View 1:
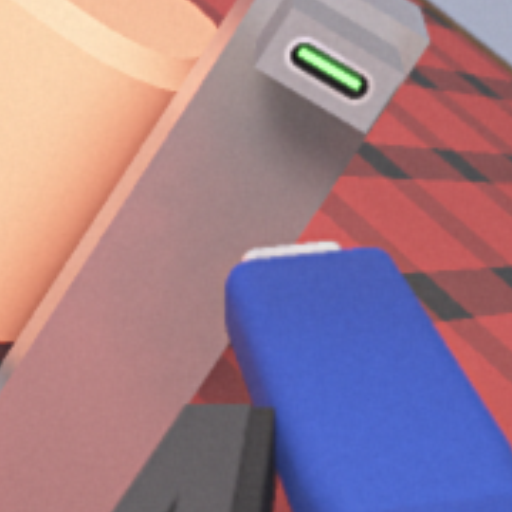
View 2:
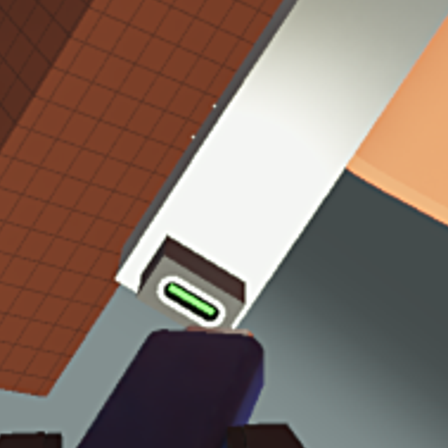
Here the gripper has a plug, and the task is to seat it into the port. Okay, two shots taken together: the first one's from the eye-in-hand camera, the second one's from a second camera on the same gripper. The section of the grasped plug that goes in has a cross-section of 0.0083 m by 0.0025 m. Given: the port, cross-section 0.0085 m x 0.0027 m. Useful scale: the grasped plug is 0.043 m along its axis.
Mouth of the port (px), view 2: (191, 301)
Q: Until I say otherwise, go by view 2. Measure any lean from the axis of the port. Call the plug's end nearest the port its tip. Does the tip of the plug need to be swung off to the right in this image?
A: No.
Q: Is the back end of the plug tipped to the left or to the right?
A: left
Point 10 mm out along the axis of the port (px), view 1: (332, 103)
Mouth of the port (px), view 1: (329, 70)
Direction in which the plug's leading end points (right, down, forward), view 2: [0.17, -0.29, 0.94]
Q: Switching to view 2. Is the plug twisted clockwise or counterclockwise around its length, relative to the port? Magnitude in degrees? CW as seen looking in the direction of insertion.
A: Counterclockwise, 33 degrees
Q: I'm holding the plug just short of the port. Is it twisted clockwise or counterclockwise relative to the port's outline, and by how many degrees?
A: Counterclockwise, 33 degrees.
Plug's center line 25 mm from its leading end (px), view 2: (167, 434)
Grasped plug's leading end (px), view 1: (291, 258)
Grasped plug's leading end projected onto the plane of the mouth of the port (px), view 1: (290, 139)
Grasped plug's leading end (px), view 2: (218, 336)
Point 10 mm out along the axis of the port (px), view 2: (189, 330)
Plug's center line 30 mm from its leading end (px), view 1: (383, 443)
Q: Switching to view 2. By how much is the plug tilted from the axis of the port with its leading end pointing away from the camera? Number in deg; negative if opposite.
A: -1
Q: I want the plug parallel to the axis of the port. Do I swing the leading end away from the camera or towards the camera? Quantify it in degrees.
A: Away, 1 degree
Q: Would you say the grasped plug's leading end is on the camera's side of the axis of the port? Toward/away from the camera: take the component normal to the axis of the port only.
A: Yes
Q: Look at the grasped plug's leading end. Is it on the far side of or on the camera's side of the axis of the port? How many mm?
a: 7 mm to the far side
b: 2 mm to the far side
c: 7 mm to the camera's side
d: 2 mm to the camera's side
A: c
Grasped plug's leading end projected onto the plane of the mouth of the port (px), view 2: (220, 252)
